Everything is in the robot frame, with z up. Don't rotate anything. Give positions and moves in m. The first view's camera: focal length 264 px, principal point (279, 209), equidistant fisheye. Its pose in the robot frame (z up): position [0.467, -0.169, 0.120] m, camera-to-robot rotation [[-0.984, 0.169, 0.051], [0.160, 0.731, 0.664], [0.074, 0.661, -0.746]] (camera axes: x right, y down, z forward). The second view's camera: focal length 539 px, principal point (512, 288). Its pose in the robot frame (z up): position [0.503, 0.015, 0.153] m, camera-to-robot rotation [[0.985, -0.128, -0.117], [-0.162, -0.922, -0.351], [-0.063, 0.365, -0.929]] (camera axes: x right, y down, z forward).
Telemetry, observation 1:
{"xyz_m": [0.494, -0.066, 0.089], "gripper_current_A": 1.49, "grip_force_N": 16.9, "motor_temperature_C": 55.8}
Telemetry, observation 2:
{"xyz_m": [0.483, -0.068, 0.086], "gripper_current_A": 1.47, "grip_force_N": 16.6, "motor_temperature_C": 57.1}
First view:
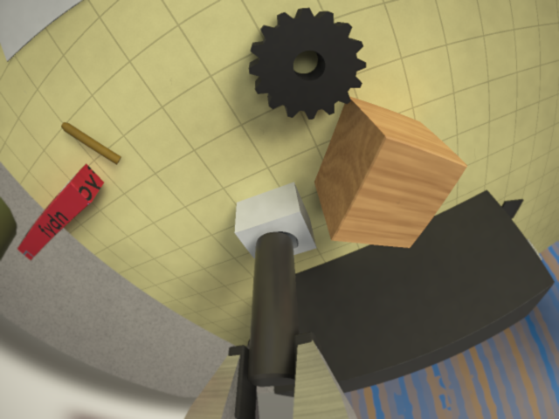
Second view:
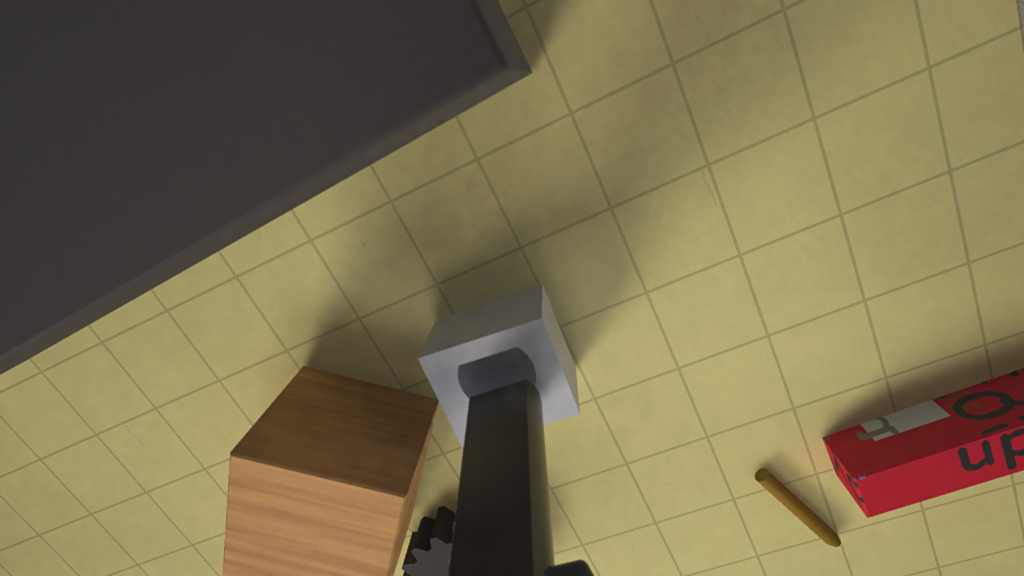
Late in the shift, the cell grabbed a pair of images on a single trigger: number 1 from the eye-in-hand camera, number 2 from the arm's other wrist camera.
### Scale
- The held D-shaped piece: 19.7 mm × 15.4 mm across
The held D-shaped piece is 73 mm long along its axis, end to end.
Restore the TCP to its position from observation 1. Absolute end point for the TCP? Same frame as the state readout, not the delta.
[0.494, -0.066, 0.089]
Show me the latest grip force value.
16.6 N
